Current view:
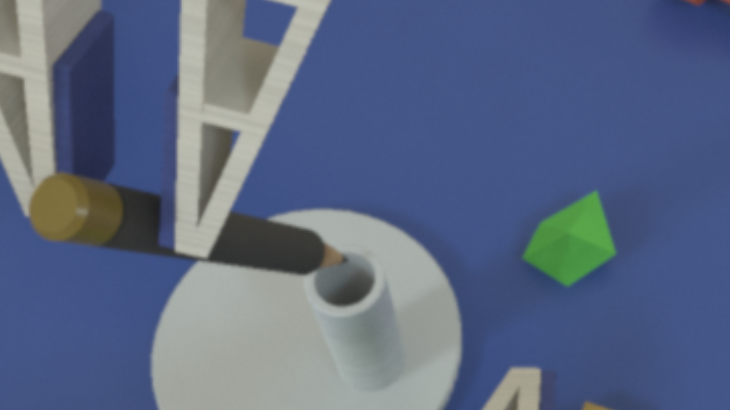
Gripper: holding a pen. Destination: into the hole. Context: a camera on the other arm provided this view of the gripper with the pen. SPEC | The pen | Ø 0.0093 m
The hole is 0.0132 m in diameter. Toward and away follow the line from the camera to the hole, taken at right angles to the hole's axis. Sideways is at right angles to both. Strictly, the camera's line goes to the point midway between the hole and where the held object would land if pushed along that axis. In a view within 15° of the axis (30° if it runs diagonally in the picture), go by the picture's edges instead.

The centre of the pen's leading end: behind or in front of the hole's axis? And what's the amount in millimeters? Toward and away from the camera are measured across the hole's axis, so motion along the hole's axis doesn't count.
behind, 3.4 mm

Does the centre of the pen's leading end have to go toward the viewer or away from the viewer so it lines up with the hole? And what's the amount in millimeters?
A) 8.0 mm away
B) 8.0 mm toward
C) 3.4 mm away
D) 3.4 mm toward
D

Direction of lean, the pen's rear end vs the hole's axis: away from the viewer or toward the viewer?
toward

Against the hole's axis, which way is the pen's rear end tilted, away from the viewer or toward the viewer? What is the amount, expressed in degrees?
toward, 16 degrees

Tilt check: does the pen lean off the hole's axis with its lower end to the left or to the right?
right

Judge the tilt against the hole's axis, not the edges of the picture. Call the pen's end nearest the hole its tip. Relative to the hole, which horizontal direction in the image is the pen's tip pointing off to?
Right
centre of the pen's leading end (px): (346, 259)
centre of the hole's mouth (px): (344, 279)
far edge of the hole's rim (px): (336, 253)
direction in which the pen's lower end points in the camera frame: [0.23, 0.12, 0.97]
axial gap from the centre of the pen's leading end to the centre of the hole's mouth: 1.6 mm
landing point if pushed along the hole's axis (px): (347, 263)
